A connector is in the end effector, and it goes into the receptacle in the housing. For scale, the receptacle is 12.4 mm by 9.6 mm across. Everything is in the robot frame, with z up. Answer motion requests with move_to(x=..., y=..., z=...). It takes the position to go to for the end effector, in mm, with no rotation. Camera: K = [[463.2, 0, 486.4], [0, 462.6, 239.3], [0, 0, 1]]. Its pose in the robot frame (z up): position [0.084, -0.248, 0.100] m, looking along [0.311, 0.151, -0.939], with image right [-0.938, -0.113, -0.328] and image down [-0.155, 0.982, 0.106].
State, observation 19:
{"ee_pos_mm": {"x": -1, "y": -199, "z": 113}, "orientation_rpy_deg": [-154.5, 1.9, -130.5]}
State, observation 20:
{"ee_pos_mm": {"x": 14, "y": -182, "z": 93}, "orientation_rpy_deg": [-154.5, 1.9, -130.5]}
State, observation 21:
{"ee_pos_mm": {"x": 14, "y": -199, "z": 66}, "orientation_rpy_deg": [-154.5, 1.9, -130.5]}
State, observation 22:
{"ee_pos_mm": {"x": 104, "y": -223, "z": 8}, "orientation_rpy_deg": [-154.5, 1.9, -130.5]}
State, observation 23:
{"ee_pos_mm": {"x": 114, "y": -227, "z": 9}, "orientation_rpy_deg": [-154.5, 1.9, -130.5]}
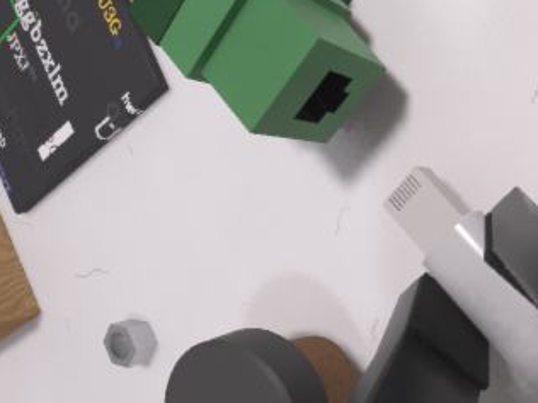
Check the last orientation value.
[-154.5, 1.9, -130.5]
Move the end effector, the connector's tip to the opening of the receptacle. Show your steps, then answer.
Now at {"x": 114, "y": -227, "z": 9}
Move by {"x": 14, "y": -16, "z": 11}
x: 114 + 14 = 128
y: -227 - 16 = -243
z: 9 + 11 = 20
Final answer: move_to(x=128, y=-243, z=20)
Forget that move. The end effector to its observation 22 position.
move_to(x=104, y=-223, z=8)
